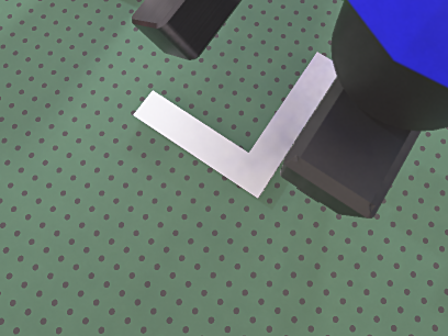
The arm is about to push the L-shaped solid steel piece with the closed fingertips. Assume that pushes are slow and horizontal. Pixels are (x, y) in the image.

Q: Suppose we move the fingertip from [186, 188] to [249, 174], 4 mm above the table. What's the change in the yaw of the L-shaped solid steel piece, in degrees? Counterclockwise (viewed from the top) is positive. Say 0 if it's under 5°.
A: 10
